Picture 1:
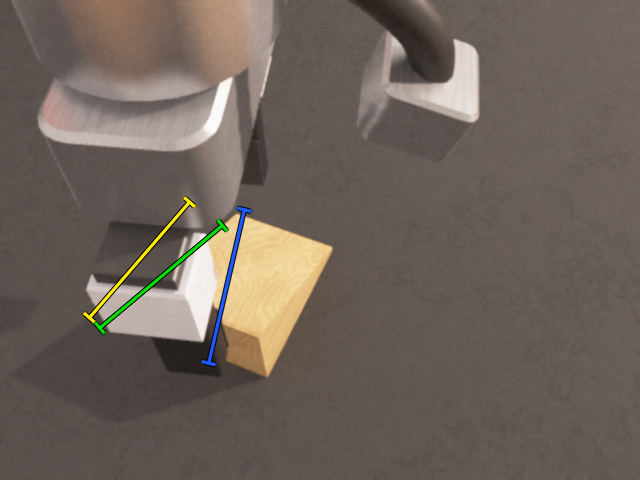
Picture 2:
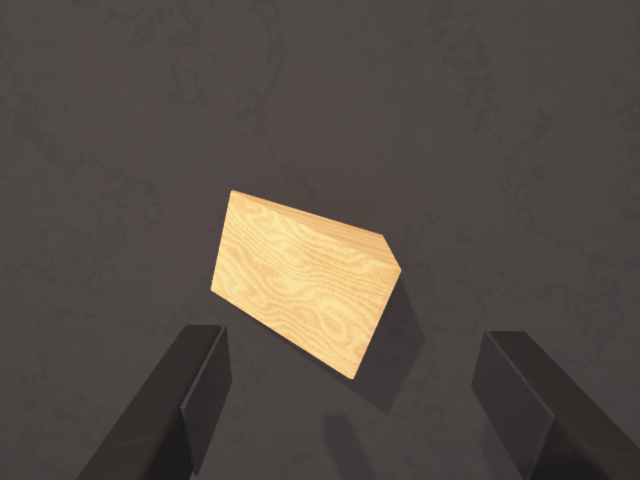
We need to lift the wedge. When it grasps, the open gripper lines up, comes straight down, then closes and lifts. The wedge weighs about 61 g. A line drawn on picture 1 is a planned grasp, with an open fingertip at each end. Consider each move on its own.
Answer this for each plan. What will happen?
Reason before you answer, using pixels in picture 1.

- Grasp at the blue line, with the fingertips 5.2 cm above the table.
Open fingertips: (208, 363) and (244, 209)
Way in: clear.
Between the pads: nothing. They close 1.0 cm short of it.
Answer: The fingers miss it, and close on air.

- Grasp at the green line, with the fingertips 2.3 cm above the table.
Open fingertips: (99, 328) and (222, 225)
Way in: clear.
The fingers overlap it by 1.6 cm from their tips.
They meet a corner or a slope.
That's too steep for friction to hold.
Answer: It slips out of the fingers as they lift.
